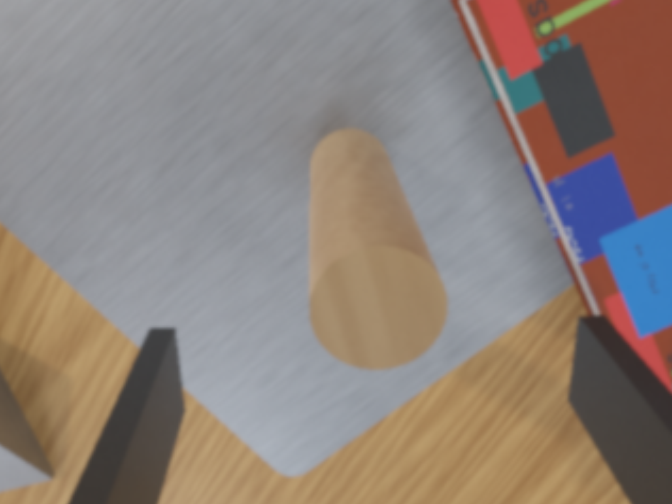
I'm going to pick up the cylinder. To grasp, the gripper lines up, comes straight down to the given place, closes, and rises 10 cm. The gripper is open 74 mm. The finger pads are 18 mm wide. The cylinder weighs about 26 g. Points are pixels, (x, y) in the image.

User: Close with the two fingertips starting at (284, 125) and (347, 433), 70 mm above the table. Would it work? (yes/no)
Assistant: no
